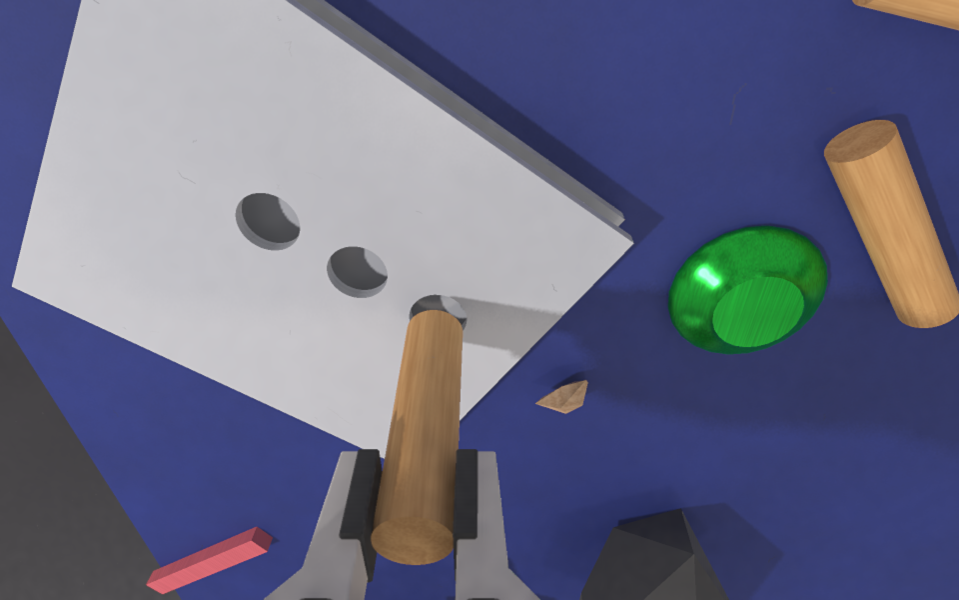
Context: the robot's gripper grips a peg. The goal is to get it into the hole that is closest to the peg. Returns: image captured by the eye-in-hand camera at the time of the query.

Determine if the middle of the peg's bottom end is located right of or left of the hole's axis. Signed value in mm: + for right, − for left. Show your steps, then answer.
Tip at [434, 332], hole at [437, 318]
Gap along the axis ≈ 9.8 mm
Pushed straight in, it lands at [437, 315]
Its miss has a component of 0.7 px left
Scale that way ≈ 2.8 px/mm
Offset = 0.7 / 2.8 = 0.2 mm
=> -0.2

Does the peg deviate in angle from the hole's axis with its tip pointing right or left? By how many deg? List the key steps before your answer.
Tip at [434, 332]
50 mm back along its center line: [422, 447]
If it were straight, that would be at [415, 447]
The difference has a component of 7.2 px right
At about 3.72 px/mm, that's 7.2 / 3.72 = 1.9 mm
Its tail end leans asin(1.9 / 50) = 2° that way, so its tip points left
=> 2° left

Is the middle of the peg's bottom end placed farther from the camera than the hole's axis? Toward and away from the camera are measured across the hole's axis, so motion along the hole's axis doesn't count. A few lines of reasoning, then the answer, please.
Tip at [434, 332], hole at [437, 318]
Gap along the axis ≈ 9.8 mm
Pushed straight in, it lands at [437, 315]
Its miss has a component of 2.8 px closer to the camera
Scale that way ≈ 2.24 px/mm
Offset = 2.8 / 2.24 = 1.2 mm
=> no

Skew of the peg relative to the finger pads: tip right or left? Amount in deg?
0°

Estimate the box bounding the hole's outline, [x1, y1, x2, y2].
[409, 294, 466, 341]

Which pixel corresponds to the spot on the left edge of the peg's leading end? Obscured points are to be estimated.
[406, 328]

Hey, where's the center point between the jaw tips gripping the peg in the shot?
[420, 472]

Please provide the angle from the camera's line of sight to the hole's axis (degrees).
37

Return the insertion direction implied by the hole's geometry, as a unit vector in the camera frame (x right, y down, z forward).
[0.04, -0.57, 0.82]
